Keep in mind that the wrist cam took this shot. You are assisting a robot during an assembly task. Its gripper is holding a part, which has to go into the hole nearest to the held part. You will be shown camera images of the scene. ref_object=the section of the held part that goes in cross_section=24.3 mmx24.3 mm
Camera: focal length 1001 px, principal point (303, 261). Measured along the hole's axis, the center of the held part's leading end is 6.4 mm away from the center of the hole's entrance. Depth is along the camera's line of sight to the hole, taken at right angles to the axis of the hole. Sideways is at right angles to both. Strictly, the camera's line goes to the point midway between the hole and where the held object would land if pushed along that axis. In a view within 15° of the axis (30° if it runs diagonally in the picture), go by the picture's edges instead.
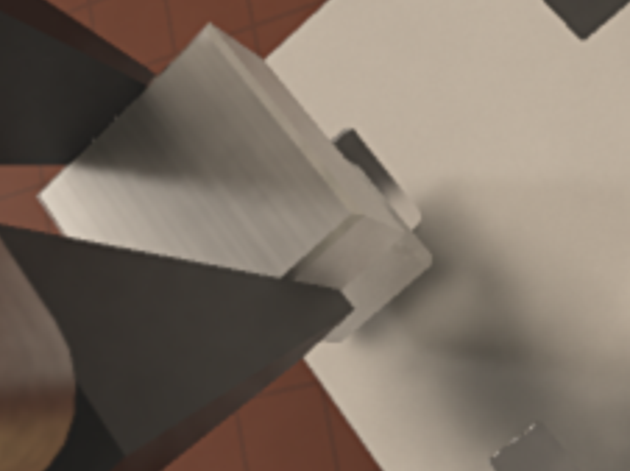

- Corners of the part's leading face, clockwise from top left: (272, 248), (356, 172), (428, 260), (339, 337)
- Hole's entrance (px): (338, 211)
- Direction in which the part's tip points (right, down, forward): [0.37, 0.10, 0.92]
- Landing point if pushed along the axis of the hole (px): (359, 258)
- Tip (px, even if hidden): (347, 254)
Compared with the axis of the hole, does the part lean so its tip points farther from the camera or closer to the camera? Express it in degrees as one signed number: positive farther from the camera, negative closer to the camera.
1
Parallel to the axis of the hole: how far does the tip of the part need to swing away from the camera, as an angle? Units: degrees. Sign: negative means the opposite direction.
-1
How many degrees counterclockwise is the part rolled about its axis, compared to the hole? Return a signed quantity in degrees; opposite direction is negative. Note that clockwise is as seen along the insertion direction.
1
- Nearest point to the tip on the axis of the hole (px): (326, 205)
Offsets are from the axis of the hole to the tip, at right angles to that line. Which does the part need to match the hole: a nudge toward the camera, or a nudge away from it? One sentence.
It needs a nudge away from the camera.
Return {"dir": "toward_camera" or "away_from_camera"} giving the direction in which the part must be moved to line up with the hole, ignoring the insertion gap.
{"dir": "away_from_camera"}
